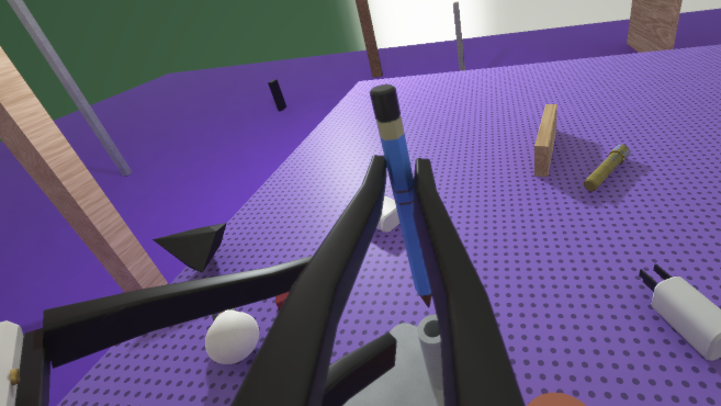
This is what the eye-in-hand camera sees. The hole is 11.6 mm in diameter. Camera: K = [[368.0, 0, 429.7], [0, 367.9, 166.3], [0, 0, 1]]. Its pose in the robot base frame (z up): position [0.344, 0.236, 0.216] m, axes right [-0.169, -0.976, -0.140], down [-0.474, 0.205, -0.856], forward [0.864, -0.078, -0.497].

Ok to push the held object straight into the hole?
Yes. It's lined up and straight, so guide it straight in.
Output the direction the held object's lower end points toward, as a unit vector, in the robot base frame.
[0.00, 0.00, -1.00]
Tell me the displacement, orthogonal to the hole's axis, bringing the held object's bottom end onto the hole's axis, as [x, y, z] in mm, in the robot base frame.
[0.0, 0.0, 0.0]
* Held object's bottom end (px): (428, 306)
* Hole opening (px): (433, 328)
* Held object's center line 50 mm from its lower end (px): (414, 240)
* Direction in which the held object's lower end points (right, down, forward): [0.14, 0.86, 0.50]
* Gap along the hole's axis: 19.2 mm
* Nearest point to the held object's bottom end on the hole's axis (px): (428, 306)
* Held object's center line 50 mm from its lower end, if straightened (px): (414, 240)
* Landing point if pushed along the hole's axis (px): (433, 328)
